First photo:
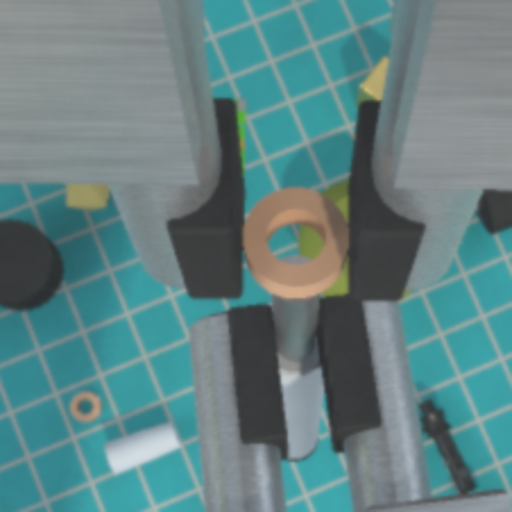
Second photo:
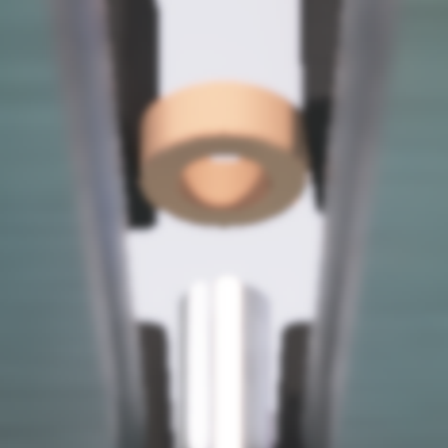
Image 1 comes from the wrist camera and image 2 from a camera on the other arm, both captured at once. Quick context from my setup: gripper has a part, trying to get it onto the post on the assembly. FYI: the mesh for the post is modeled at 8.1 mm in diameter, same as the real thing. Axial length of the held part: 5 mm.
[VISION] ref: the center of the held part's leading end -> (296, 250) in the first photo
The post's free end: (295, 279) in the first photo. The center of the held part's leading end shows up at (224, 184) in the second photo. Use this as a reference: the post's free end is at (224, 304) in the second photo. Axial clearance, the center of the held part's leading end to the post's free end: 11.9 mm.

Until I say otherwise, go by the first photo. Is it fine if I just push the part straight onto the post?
Yes. It's lined up and straight, so guide it straight on.
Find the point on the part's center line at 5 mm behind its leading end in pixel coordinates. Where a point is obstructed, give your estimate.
(296, 237)
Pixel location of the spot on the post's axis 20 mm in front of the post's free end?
(296, 228)
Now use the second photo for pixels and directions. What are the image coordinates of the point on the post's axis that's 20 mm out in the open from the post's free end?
(224, 105)
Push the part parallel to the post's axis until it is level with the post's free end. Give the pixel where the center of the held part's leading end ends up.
(224, 304)
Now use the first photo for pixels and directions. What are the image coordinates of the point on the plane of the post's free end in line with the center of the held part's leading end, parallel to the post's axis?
(295, 279)
